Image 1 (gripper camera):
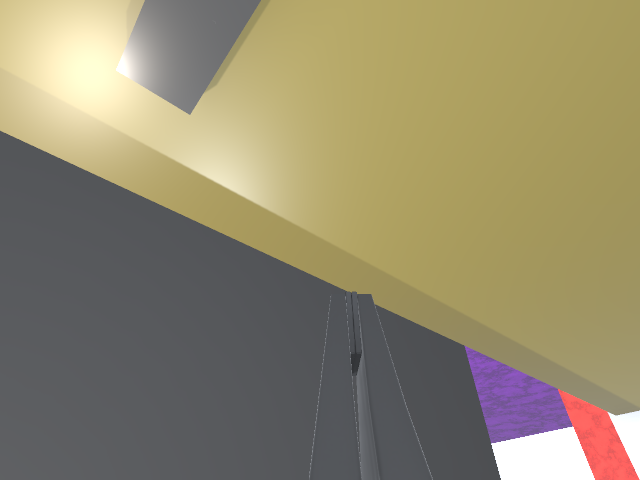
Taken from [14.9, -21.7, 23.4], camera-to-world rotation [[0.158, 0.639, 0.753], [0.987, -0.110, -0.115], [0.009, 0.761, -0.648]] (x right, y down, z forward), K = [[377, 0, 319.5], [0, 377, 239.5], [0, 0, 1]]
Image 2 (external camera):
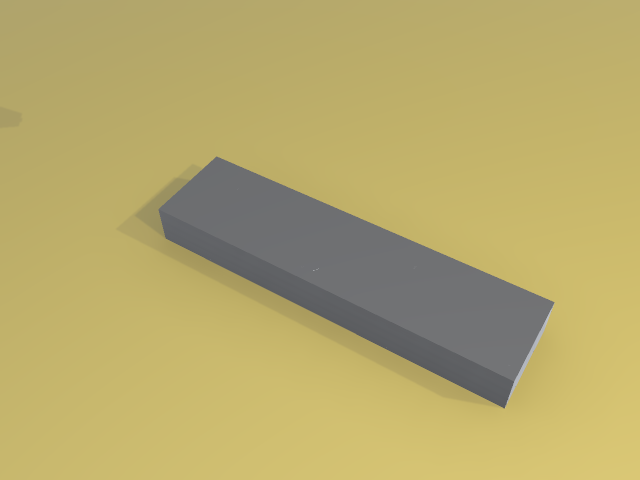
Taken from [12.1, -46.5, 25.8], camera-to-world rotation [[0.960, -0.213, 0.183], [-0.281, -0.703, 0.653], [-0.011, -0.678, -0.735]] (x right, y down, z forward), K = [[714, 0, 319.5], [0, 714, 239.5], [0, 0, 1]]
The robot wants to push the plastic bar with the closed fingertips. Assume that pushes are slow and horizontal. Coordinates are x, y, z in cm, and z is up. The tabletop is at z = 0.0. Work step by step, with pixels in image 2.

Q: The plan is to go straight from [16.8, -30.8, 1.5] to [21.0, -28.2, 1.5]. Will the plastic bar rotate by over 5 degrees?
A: Center of mass: [343, 267]
Path: [329, 349] to [403, 278]
Looking along the push, its line passes 2.7 cm right of the center of mass.
Pushing on the right turns it counterclockwise.
Answer: Yes
